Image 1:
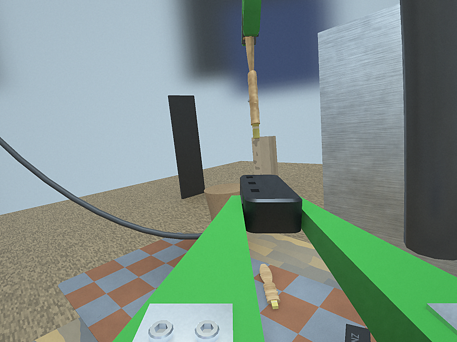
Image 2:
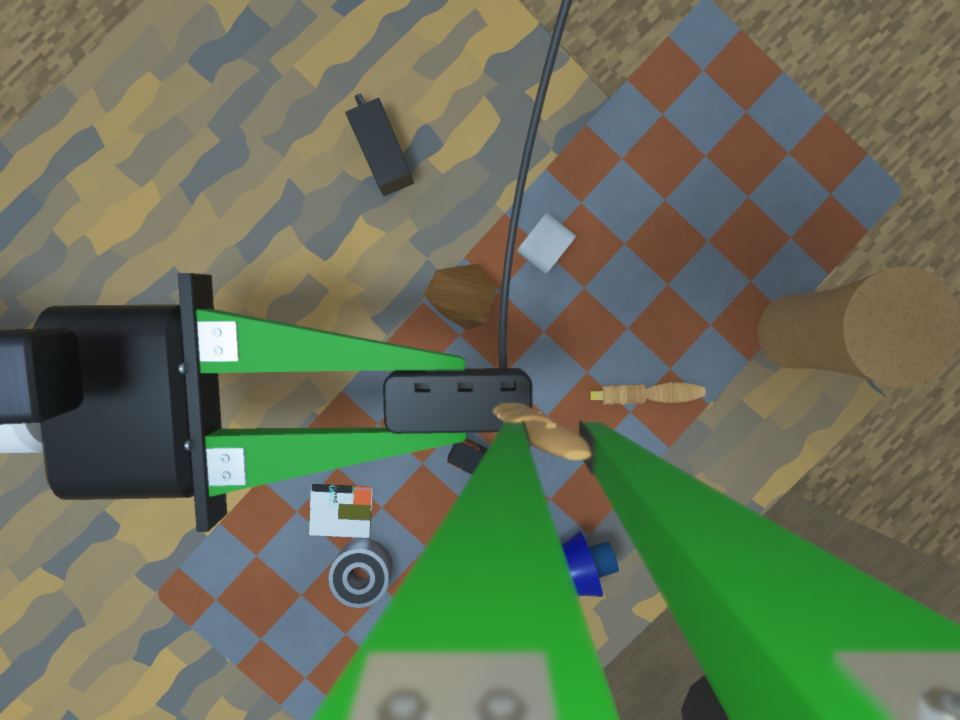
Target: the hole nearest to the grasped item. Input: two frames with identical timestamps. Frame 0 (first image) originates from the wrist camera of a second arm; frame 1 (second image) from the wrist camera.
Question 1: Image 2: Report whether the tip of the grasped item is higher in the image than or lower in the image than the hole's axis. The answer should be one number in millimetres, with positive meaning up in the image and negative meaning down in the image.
-4.0

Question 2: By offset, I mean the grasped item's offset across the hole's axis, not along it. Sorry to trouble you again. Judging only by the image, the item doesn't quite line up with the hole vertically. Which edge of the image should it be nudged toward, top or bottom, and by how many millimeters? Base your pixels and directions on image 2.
Top, 4.0 mm

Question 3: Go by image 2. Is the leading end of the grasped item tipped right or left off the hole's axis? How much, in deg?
Left, 6 degrees

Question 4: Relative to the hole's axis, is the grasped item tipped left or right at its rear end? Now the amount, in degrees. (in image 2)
Right, 6 degrees

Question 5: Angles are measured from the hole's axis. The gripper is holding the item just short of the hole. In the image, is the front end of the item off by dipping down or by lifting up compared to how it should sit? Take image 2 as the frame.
down

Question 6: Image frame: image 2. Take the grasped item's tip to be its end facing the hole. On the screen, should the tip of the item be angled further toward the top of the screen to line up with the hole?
Yes

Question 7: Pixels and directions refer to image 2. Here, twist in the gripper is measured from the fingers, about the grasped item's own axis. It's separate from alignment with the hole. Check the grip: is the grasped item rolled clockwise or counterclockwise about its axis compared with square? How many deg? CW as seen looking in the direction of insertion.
0 degrees

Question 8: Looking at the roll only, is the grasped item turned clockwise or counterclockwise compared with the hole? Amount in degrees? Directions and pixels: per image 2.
0 degrees
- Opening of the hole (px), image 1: (249, 177)
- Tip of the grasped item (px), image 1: (256, 138)
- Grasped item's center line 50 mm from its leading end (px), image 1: (250, 58)
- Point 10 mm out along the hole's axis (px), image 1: (249, 162)
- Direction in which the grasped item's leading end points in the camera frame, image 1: [0.08, 1.00, 0.05]
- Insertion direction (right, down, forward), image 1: [0.01, 0.99, 0.16]
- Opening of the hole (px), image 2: (508, 386)
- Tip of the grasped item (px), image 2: (507, 407)
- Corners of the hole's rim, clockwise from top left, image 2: (500, 381), (515, 381), (515, 391), (500, 391)
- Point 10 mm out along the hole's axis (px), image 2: (510, 390)
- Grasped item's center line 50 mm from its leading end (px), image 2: (539, 429)
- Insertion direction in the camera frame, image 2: [-0.04, -0.12, 0.99]
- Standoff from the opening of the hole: 25.7 mm
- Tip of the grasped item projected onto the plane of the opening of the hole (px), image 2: (501, 395)
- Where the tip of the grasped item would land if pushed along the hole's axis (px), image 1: (255, 178)

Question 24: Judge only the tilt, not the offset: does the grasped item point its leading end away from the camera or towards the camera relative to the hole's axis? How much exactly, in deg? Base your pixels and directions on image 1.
Towards, 6 degrees

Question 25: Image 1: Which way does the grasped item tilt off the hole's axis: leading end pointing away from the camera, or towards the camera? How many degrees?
Towards, 6 degrees

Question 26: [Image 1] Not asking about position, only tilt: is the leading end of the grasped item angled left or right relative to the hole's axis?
Right

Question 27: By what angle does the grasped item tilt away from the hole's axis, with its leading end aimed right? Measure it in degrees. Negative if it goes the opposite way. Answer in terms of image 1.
5
